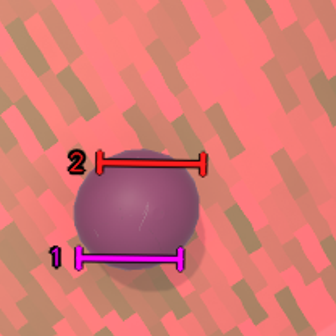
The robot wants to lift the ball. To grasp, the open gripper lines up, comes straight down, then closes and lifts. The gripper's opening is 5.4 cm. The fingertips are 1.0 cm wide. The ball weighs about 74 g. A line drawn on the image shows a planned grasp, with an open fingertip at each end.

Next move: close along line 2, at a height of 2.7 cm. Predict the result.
A finger hits the ball on the way in.
